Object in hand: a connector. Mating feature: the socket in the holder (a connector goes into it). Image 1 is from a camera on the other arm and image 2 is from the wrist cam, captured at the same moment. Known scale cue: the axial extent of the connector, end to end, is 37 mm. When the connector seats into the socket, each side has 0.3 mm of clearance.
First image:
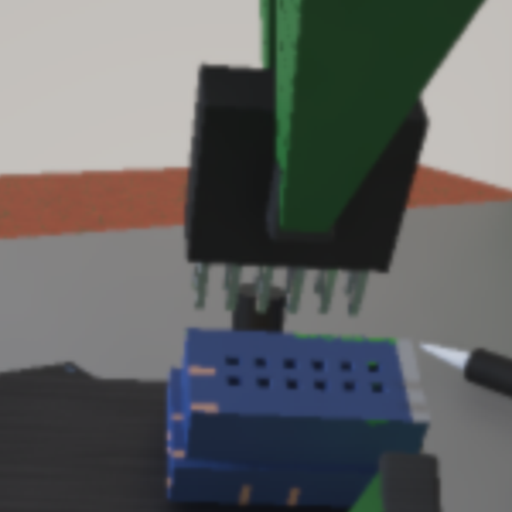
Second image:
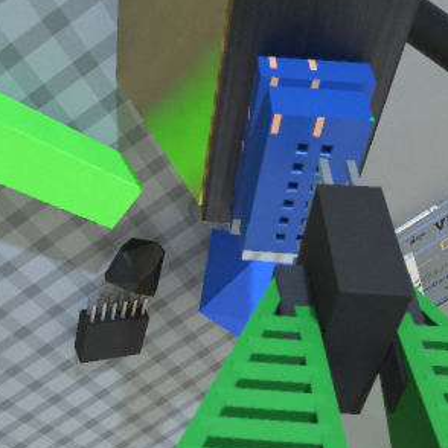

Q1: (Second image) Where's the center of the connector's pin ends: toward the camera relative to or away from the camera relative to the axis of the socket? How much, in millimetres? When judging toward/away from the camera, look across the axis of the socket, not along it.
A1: 7 mm toward

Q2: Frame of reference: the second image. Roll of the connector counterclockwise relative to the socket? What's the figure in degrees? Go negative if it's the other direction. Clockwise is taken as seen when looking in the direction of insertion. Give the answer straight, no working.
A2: 1

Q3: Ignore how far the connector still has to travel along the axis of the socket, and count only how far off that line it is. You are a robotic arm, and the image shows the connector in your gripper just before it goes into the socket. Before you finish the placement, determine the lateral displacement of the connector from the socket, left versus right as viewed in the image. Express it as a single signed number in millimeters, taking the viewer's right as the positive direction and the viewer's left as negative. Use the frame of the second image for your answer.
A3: +3 mm

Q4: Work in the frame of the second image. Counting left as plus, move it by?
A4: 3 mm
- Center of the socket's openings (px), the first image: (306, 373)
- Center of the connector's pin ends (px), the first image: (275, 299)
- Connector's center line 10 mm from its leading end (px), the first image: (284, 250)
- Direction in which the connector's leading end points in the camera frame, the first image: [-0.13, 0.65, 0.75]
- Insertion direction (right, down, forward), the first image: [-0.13, 0.65, 0.75]
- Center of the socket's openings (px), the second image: (301, 196)
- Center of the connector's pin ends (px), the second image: (321, 214)
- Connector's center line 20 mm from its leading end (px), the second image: (335, 284)
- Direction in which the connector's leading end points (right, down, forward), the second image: [0.08, -0.70, 0.71]
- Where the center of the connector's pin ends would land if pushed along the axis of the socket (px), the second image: (312, 168)
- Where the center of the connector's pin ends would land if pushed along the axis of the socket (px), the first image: (261, 369)
